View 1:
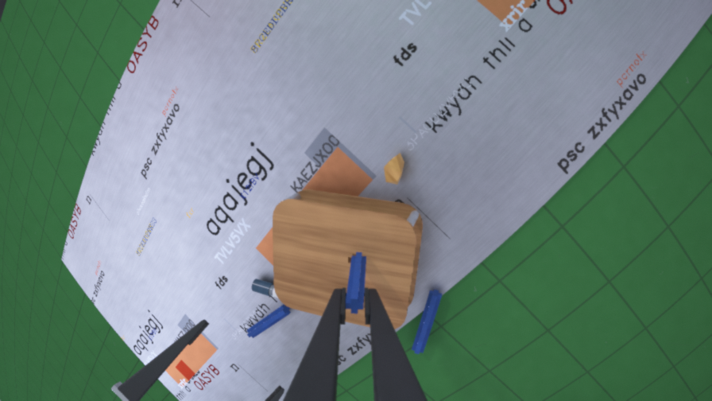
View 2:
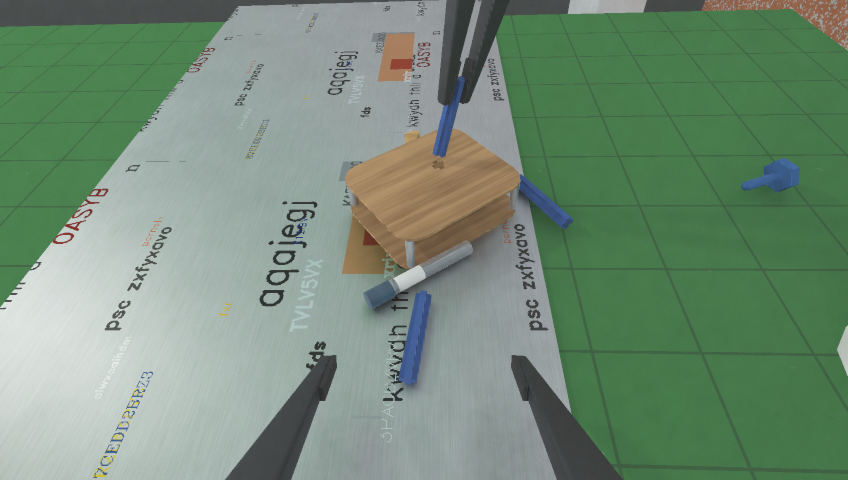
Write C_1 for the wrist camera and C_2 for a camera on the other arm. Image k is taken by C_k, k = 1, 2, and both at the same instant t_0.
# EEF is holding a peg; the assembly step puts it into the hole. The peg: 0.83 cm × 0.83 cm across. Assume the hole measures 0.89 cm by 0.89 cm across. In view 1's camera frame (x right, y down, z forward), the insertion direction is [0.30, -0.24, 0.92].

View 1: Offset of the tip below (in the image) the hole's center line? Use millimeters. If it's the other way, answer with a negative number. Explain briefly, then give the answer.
Tip at (359, 258), hole at (355, 261)
Gap along the axis ≈ 4.4 mm
Pushed straight in, it lands at (361, 255)
Its miss has a component of 6.4 px up in the image
Scale that way ≈ 1.56 px/mm
Offset = 6.4 / 1.56 = 4.1 mm
Final answer: -4.1
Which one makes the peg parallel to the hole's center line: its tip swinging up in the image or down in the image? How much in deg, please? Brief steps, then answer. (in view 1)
Tip at (359, 258)
30 mm back along its center line: (356, 286)
If it were straight, that would be at (341, 282)
The difference has a component of 2.8 px down in the image
At about 1.74 px/mm, that's 2.8 / 1.74 = 1.6 mm
Its tail end leans asin(1.6 / 30) = 3° that way, so its tip points up in the image
Final answer: Down, 3°
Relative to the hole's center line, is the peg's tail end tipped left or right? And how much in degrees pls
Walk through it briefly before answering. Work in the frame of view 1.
Tip at (359, 258)
30 mm back along its center line: (356, 286)
If it were straight, that would be at (341, 282)
The difference has a component of 14.5 px right
At about 1.91 px/mm, that's 14.5 / 1.91 = 7.6 mm
Its tail end leans asin(7.6 / 30) = 15° that way, so its tip points left
Final answer: Right, 15°
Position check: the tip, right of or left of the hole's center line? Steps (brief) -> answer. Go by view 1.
Tip at (359, 258), hole at (355, 261)
Gap along the axis ≈ 4.4 mm
Pushed straight in, it lands at (361, 255)
Its miss has a component of 6.1 px right
Scale that way ≈ 1.66 px/mm
Offset = 6.1 / 1.66 = 3.7 mm
Final answer: Right
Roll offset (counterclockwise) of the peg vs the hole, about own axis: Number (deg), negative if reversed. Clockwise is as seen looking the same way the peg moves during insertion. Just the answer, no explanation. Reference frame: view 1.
2
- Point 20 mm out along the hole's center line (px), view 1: (343, 275)
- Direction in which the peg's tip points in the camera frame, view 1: [0.05, -0.30, 0.95]
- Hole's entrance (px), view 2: (439, 164)
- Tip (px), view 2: (439, 153)
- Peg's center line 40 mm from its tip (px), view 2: (454, 91)
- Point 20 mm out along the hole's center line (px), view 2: (438, 137)
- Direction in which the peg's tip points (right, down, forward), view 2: [-0.20, 0.75, 0.63]
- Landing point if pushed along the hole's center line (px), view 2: (439, 159)
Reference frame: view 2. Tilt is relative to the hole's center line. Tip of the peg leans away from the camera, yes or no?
No
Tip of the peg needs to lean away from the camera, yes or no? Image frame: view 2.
Yes
